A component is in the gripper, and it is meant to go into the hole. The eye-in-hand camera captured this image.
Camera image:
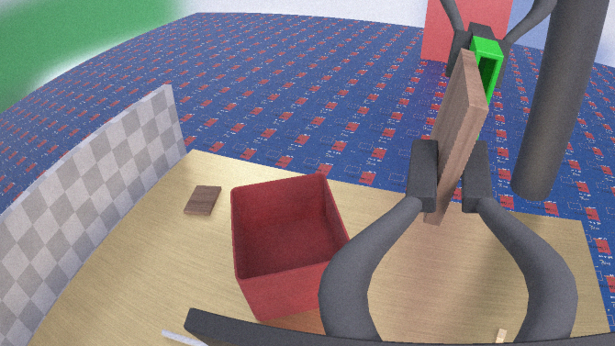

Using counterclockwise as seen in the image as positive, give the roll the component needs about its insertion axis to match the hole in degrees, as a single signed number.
5
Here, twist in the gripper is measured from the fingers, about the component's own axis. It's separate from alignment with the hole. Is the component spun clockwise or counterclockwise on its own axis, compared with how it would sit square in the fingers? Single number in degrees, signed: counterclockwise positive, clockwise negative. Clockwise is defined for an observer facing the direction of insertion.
-18
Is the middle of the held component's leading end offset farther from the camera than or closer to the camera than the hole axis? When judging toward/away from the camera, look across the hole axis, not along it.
closer
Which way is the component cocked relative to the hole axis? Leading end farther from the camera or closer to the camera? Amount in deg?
2 deg farther
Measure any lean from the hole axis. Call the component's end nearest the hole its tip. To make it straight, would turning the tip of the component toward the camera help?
Yes
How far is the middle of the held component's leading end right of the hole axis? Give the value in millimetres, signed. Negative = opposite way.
-10.8
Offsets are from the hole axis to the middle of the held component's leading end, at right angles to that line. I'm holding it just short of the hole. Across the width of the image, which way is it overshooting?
To the left.
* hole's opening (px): (475, 105)
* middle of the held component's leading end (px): (450, 95)
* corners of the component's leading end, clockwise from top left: (461, 47), (473, 51), (441, 138), (429, 135)
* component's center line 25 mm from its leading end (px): (451, 120)
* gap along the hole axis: 1.8 mm
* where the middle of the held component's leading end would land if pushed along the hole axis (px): (450, 94)
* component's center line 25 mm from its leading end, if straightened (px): (450, 122)
